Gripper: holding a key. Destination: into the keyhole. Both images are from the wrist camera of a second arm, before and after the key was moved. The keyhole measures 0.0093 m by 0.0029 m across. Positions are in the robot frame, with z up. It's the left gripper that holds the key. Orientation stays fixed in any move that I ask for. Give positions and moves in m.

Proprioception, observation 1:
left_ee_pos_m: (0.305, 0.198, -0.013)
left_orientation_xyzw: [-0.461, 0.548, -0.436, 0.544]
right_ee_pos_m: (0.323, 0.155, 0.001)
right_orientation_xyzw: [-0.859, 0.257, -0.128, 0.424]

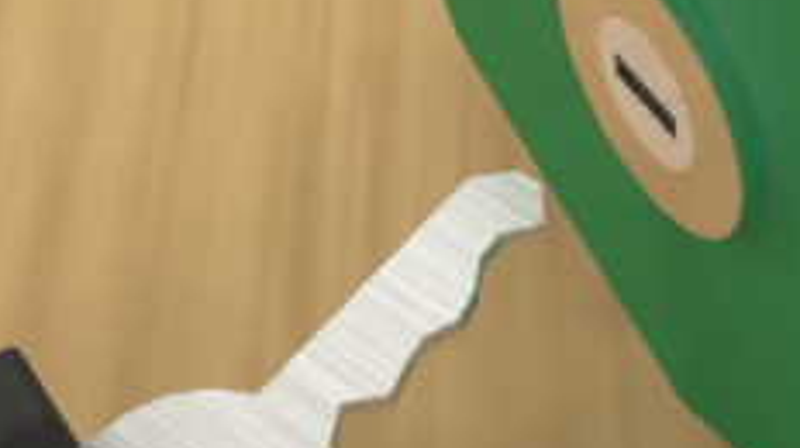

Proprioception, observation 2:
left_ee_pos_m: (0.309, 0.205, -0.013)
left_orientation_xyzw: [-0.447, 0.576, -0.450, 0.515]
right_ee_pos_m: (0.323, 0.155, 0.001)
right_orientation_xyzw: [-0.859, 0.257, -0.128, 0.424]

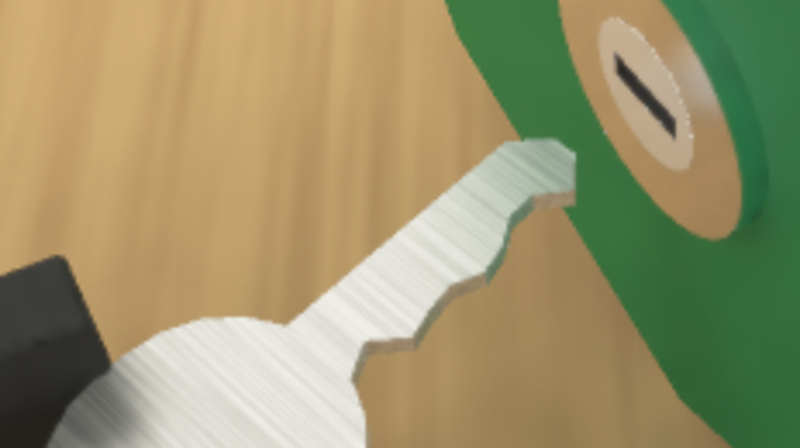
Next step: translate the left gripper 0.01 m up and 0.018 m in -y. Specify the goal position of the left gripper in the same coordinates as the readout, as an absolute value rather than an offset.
(0.309, 0.187, -0.003)
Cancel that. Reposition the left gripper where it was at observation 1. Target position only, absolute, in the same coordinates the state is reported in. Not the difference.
(0.305, 0.198, -0.013)
